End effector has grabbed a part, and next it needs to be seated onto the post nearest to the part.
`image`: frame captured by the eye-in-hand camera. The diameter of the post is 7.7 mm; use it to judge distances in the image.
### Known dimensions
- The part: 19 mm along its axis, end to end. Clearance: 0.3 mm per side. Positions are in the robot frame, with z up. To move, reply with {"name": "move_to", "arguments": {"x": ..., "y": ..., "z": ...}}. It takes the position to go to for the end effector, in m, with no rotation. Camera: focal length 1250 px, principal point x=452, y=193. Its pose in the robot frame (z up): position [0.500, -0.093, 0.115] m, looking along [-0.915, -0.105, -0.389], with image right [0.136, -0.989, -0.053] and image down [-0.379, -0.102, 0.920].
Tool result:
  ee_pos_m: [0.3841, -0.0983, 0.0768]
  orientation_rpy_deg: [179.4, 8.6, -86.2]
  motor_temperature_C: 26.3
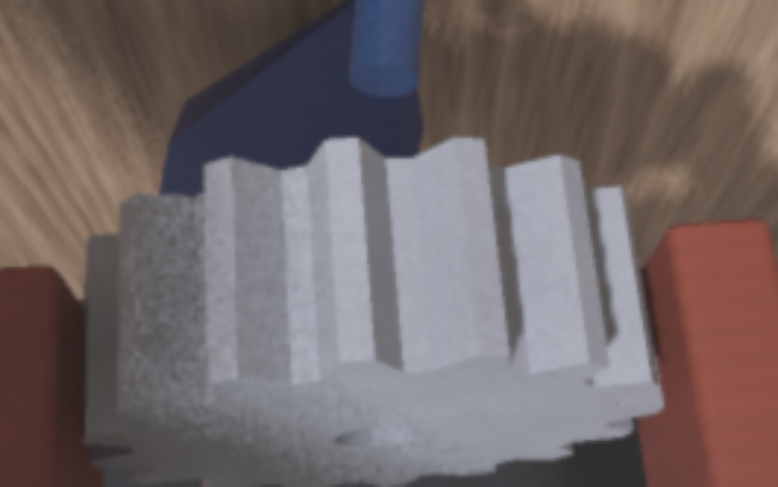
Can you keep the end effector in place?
{"name": "move_to", "arguments": {"x": 0.3841, "y": -0.0983, "z": 0.0768}}

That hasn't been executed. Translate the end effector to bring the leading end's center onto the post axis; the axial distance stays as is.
{"name": "move_to", "arguments": {"x": 0.3829, "y": -0.0988, "z": 0.0768}}
